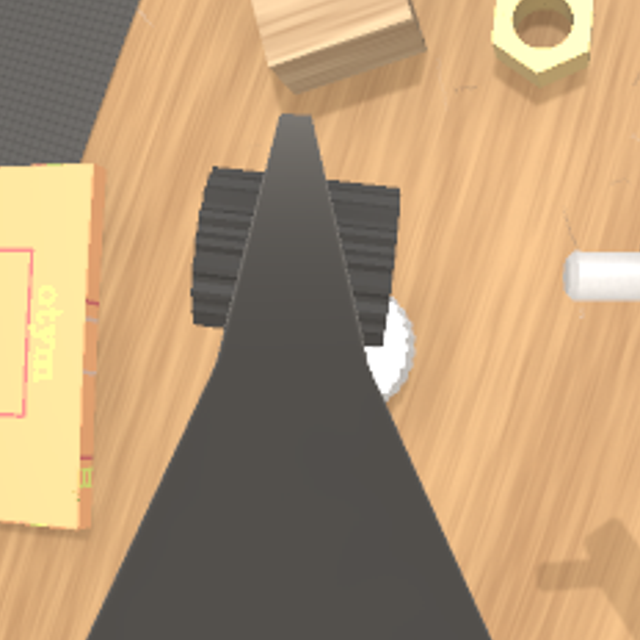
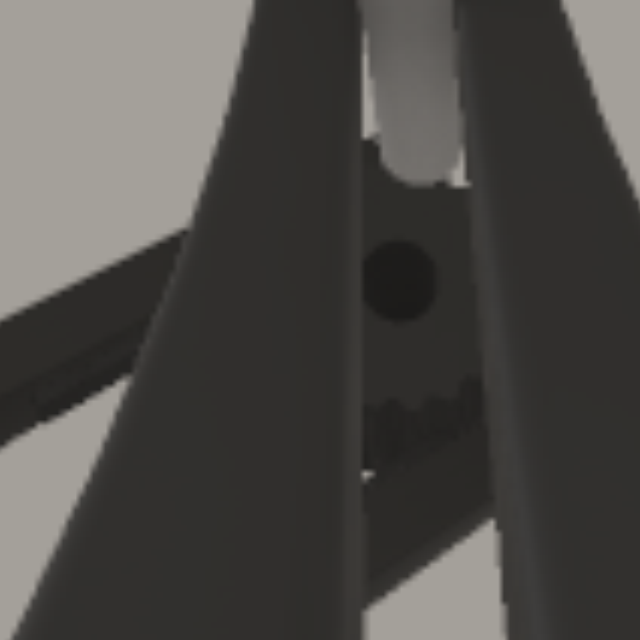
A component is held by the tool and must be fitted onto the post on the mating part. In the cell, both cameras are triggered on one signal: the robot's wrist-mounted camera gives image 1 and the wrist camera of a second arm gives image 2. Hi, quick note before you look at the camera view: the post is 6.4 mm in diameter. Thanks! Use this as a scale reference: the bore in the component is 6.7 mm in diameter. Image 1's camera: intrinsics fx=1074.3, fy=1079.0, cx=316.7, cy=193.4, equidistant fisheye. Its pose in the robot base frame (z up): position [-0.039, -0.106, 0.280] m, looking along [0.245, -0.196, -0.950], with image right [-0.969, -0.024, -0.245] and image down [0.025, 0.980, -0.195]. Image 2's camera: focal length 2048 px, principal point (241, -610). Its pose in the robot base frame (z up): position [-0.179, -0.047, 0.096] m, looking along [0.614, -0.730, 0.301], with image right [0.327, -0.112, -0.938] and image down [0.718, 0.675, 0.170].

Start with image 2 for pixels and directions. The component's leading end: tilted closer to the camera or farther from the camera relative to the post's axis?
closer
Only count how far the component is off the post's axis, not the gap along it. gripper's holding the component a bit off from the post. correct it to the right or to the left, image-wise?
to the right
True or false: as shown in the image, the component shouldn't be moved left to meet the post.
True
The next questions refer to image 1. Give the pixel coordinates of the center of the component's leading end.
(390, 267)
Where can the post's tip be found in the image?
(566, 275)
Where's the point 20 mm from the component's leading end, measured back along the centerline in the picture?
(233, 249)
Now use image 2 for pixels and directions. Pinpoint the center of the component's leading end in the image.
(398, 280)
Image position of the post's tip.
(422, 150)
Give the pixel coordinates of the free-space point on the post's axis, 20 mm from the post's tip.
(434, 269)
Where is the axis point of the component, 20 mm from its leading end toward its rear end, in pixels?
(410, 357)
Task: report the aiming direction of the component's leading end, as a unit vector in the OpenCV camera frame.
[-0.11, -0.67, -0.73]
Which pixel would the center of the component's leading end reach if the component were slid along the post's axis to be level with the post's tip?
(380, 144)
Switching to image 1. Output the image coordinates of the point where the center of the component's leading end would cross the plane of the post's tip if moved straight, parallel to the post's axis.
(571, 270)
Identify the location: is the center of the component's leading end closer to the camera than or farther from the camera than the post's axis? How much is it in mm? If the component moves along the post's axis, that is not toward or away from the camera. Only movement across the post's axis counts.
closer, 3 mm
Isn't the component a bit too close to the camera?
Yes
